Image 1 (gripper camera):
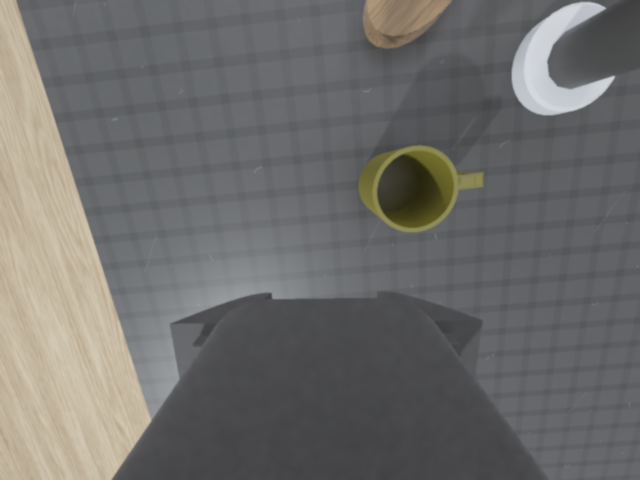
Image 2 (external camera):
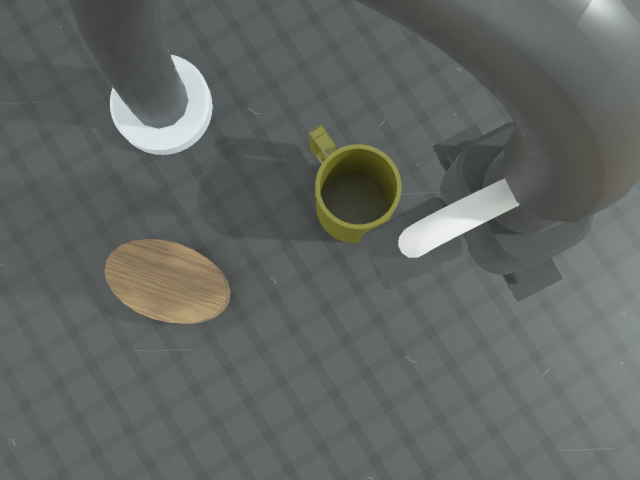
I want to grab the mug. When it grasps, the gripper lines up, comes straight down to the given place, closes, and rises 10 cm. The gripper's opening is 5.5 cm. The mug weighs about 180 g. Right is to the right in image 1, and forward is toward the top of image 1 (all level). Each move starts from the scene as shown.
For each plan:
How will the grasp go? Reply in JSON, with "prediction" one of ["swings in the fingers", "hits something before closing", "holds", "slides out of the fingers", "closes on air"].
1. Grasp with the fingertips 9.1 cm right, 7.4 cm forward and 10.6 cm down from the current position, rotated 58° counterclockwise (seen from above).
{"prediction": "holds"}
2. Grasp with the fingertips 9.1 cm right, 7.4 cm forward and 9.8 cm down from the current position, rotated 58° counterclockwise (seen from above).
{"prediction": "holds"}
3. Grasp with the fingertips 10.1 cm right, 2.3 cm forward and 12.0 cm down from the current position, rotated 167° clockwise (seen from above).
{"prediction": "hits something before closing"}
